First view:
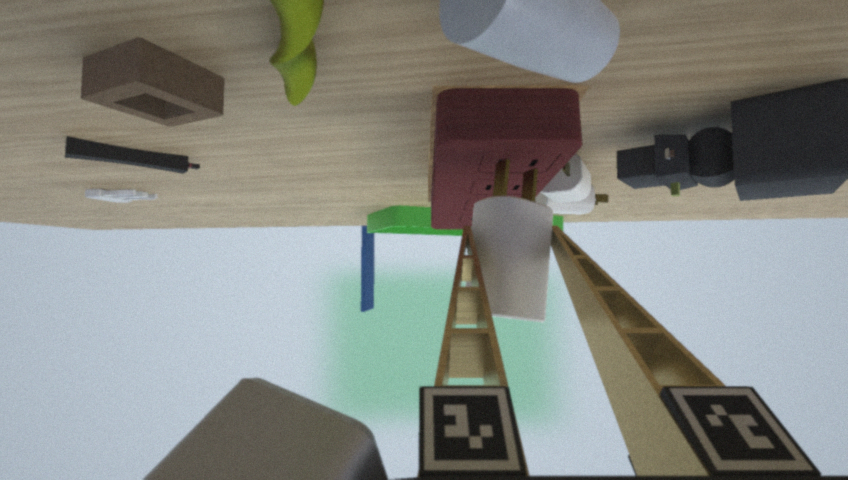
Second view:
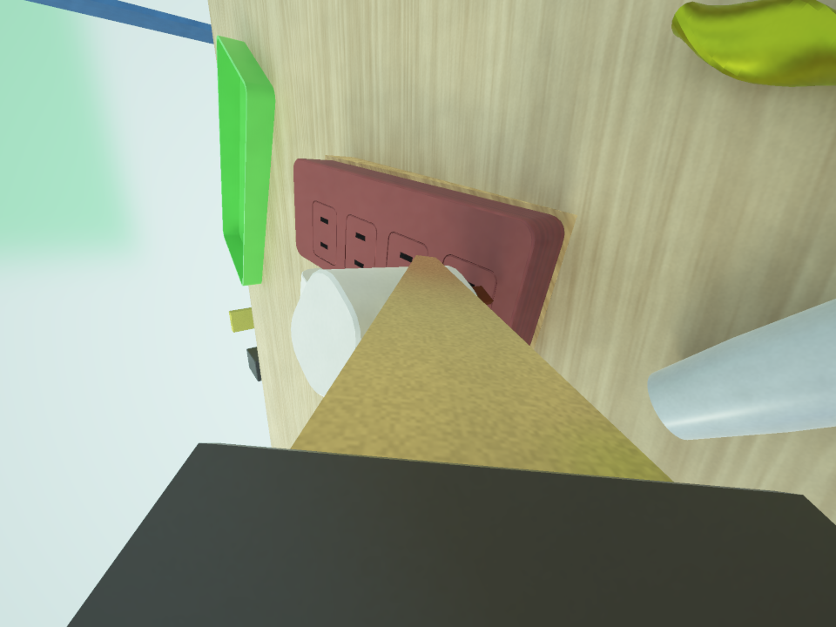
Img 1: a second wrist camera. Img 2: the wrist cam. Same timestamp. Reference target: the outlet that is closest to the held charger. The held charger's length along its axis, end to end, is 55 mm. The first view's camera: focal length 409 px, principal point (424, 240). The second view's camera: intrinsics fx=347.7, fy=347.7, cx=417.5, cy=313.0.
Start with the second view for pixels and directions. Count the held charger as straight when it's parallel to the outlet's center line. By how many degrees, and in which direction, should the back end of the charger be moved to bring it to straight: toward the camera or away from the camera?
4°, away from the camera
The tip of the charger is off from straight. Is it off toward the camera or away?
away
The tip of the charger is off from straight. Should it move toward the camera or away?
toward
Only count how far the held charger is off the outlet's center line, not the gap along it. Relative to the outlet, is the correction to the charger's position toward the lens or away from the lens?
Away from the lens
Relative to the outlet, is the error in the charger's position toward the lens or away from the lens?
Toward the lens
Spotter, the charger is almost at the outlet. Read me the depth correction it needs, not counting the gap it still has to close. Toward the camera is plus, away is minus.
-7.6 mm
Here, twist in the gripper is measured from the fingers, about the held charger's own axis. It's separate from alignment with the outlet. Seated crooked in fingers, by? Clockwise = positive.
+26°
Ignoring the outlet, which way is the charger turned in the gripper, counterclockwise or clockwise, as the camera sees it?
It's turned clockwise in the gripper.
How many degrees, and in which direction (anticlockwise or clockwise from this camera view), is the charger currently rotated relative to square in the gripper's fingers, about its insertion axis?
26°, clockwise
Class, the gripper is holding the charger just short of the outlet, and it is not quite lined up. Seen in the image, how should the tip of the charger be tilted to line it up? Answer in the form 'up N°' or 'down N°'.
up 6°
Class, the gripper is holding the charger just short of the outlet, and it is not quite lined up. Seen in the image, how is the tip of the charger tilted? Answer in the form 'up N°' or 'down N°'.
down 6°
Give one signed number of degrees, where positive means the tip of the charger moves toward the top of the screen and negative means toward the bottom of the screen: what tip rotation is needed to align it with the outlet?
6
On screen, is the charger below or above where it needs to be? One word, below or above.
below
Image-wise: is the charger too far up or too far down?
Too far down
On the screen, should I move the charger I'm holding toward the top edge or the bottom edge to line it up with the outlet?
top
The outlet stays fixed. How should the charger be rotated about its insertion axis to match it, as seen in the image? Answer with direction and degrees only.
counterclockwise 26 degrees
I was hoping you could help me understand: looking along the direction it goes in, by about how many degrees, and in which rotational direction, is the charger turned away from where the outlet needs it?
26° clockwise
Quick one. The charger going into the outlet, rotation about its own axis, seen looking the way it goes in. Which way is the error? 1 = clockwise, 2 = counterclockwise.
1
